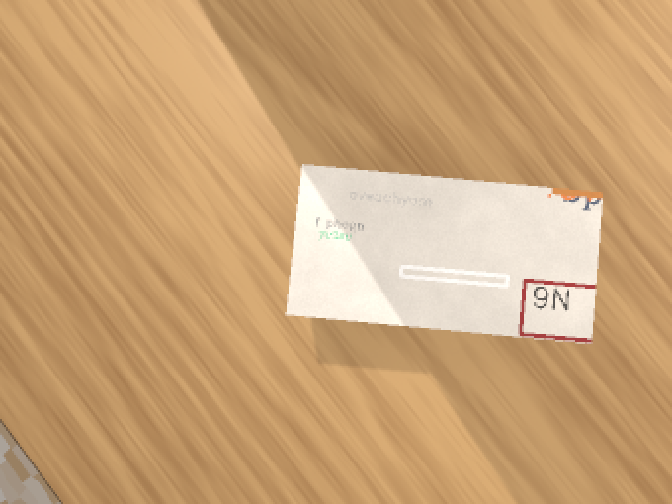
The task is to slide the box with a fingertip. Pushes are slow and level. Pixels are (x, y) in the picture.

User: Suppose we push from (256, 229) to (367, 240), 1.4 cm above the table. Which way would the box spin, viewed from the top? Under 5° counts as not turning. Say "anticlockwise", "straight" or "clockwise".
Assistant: straight
